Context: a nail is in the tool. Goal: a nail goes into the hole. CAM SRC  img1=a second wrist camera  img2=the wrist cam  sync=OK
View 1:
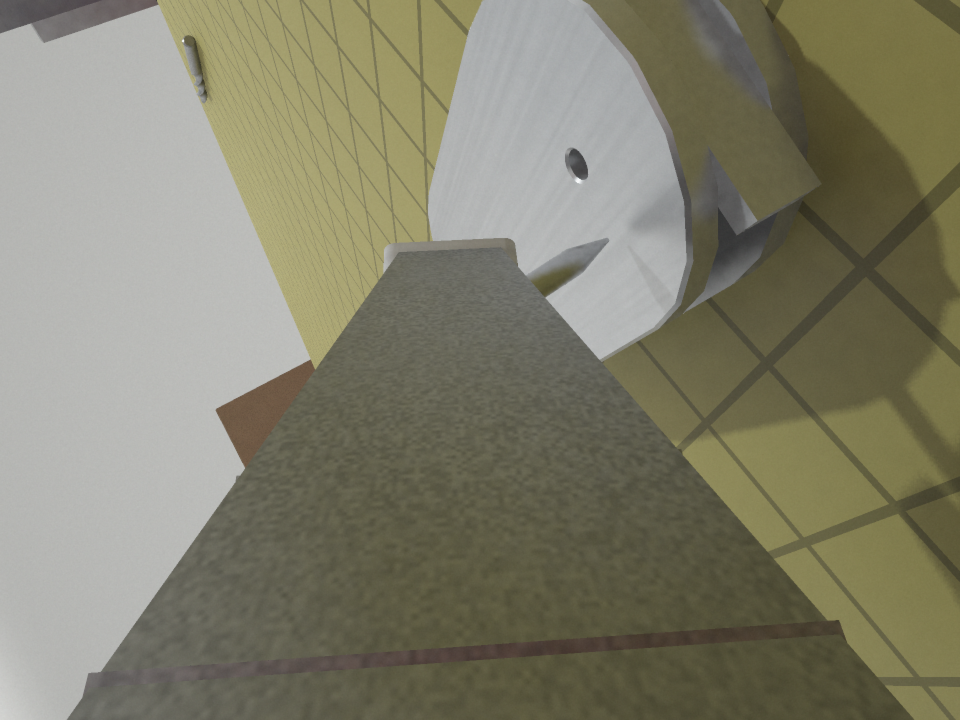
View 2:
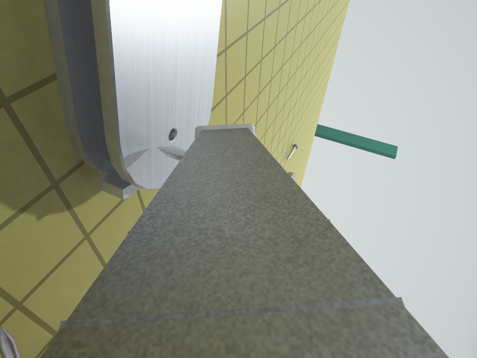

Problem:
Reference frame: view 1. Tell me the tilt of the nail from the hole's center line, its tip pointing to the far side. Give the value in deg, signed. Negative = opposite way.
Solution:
-3.6
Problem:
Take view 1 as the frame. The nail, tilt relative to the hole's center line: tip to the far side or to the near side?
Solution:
near side
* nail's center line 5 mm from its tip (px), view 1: (568, 265)
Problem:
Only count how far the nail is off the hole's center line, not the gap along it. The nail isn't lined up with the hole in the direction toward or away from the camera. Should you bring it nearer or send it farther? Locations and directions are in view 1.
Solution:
Farther
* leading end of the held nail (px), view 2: (157, 147)
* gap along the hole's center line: 1.4 mm
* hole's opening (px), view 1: (576, 165)
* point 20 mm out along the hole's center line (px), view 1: (404, 250)
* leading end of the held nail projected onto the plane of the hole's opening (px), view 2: (152, 145)
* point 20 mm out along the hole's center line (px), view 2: (244, 159)
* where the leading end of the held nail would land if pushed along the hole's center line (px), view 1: (618, 233)
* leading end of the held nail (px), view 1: (607, 239)
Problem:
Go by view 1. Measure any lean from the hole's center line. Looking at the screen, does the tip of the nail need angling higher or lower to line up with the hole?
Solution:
Lower
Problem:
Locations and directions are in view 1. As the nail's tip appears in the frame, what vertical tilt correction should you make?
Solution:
Tip tilted down
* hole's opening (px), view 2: (173, 135)
